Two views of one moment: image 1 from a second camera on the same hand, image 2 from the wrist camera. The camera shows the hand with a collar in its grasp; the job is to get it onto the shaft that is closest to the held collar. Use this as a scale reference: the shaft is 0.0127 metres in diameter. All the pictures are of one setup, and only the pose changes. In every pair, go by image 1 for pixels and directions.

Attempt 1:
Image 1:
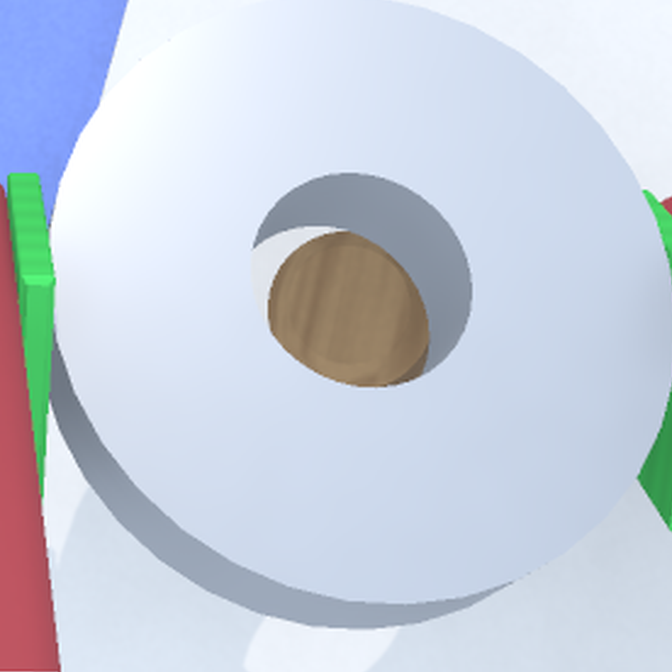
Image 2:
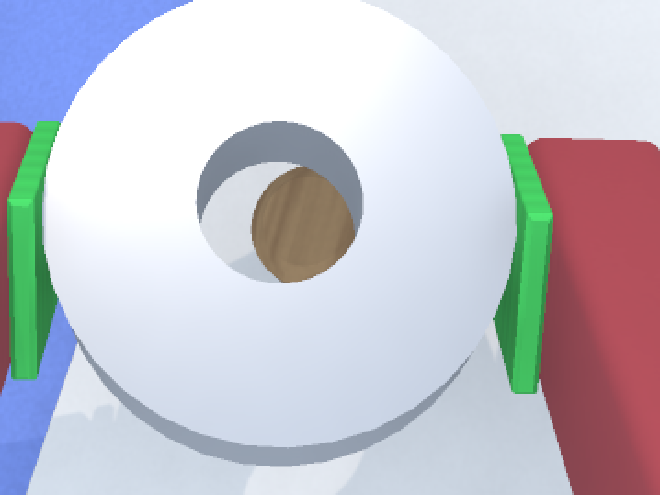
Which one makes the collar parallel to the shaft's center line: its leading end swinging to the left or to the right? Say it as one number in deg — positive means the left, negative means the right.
-15.5
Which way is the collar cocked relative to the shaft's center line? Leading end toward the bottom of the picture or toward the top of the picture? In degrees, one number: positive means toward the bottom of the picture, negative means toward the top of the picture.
+1.8
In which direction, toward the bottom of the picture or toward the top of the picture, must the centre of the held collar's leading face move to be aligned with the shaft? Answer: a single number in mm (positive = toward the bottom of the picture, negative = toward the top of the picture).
-3
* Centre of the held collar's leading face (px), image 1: [326, 324]
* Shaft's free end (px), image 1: [348, 304]

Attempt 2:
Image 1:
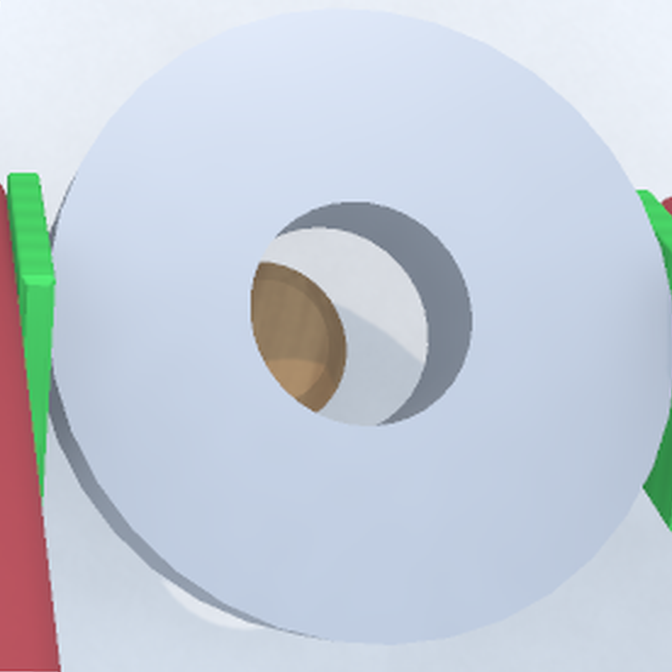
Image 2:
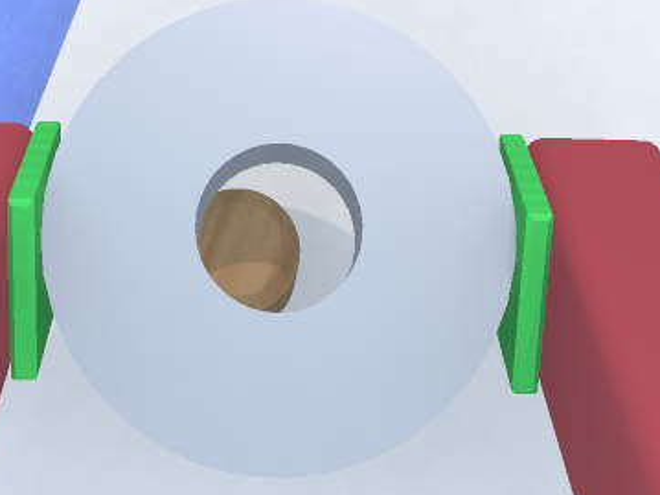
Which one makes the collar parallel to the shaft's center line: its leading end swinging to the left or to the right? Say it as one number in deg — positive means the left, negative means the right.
+0.3
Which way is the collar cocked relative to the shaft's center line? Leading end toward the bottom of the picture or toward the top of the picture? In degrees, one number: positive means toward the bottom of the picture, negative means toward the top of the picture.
-3.1
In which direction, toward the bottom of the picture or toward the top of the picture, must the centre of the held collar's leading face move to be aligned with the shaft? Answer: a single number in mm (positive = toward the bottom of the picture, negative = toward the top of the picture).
0
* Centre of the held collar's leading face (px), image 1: [325, 330]
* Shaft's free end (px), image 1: [267, 340]

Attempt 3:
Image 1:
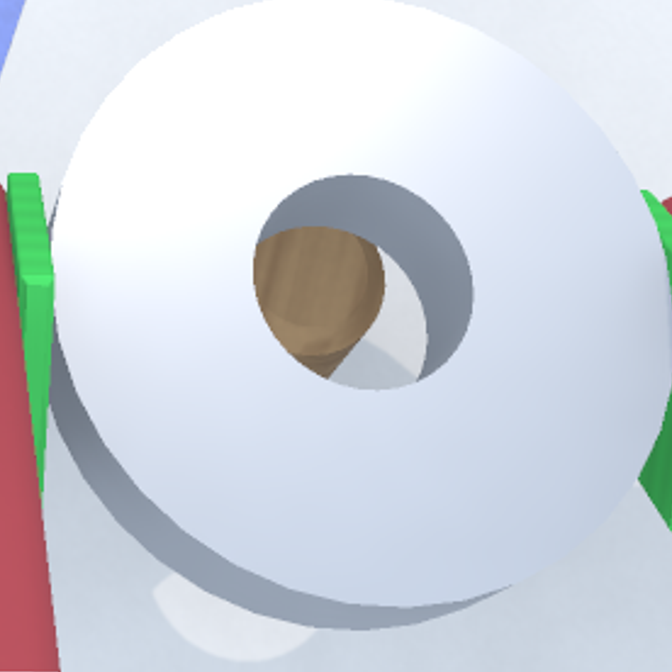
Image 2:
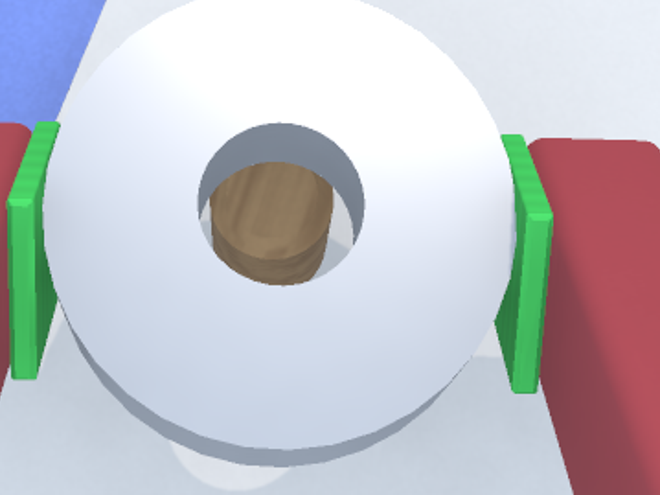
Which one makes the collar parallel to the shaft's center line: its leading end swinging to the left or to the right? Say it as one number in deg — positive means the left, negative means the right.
-1.3
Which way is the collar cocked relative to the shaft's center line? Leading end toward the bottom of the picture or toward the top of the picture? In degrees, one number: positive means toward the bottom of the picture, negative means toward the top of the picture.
-0.5
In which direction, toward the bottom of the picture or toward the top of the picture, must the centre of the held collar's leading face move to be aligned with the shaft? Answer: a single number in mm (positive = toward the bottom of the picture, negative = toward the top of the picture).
-5
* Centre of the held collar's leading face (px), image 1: [324, 325]
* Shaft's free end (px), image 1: [307, 267]
